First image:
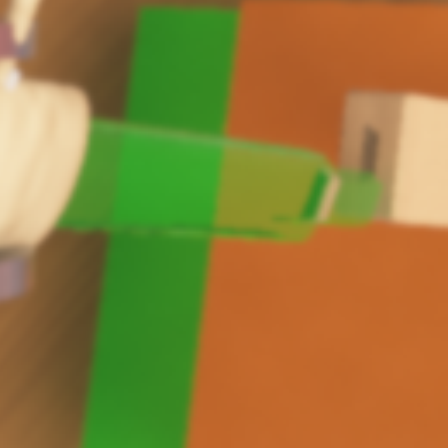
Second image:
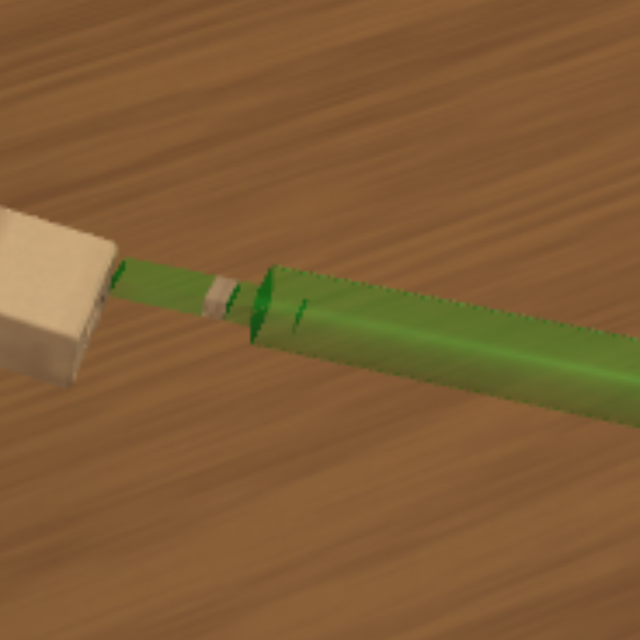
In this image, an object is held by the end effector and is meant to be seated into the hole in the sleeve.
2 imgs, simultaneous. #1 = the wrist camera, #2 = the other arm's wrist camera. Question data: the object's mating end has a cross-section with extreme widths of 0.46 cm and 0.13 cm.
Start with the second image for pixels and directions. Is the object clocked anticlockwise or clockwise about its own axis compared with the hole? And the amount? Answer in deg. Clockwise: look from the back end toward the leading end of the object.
clockwise, 15°
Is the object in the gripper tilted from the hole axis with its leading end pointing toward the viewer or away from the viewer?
away
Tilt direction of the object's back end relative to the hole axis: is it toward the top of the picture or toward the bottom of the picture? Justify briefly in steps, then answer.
Leading end at [117, 274]
30 mm back along its center line: [508, 355]
If it were straight, that would be at [499, 394]
The difference has a component of 38.8 px toward the top of the picture
At about 13.4 px/mm, that's 38.8 / 13.4 = 2.9 mm
Its back end leans asin(2.9 / 30) = 6° that way, so its leading end points toward the bottom of the picture
Final answer: up
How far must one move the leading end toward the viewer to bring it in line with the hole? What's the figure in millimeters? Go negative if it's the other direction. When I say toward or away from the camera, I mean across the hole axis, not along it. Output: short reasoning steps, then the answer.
The second image: leading end at [117, 274], hole at [94, 316]
The first image: leading end at [370, 202], hole at [369, 154]
Let g be the gap along the axis, d the offset away from the second image's camera, and s the offset downward in the second image
s ≈ -3.7 mm
In the second image it looks 0.7 mm out along the axis: 0.99 g + 0.11 d = 0.7
In the first image it looks 3.8 mm across the axis (down is positive): 0.64 d - 0.77 s = 3.8
Solving: g = 0.5 mm, d = 1.5 mm
Final answer: 1.5
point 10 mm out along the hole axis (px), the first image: [291, 145]
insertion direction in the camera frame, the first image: [0.54, 0.19, 0.82]
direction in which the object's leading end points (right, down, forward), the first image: [0.39, 0.20, 0.90]
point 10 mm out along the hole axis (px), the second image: [218, 356]
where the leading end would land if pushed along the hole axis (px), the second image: [110, 272]
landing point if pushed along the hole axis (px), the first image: [374, 202]
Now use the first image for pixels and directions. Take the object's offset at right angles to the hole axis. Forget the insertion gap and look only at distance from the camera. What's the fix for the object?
Move it away from the camera.
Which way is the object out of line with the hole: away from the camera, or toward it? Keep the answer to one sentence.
It is out of line toward the camera.
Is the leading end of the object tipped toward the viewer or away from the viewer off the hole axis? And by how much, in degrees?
away, 10°
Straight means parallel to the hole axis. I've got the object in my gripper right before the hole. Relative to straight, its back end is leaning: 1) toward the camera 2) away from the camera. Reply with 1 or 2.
1
